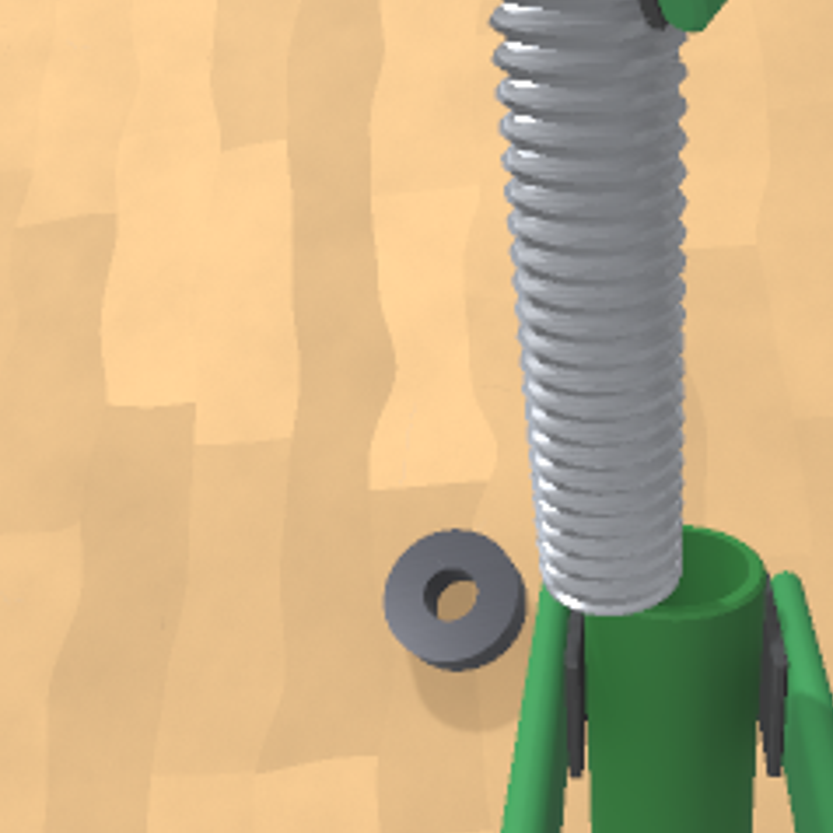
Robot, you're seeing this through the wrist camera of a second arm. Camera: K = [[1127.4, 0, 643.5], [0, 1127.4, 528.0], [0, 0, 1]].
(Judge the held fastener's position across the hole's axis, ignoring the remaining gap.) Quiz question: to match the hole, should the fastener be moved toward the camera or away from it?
Away from it

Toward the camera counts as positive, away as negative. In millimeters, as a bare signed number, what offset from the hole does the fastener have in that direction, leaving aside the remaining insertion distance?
4.4

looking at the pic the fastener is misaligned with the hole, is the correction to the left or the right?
to the right

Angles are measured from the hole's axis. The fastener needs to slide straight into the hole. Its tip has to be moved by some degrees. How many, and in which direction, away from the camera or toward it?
10 degrees, toward the camera.
